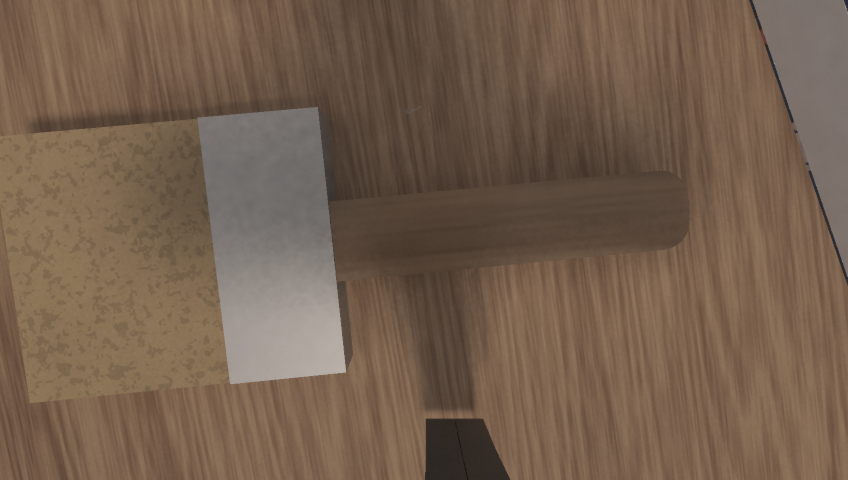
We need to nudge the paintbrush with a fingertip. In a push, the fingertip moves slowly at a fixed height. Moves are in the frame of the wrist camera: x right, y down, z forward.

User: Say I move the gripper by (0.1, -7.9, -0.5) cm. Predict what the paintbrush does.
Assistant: It slides, and turns counterclockwise by about 30° (seen from above).

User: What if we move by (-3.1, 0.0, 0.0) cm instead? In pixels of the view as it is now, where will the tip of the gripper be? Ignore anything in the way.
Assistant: (322, 429)
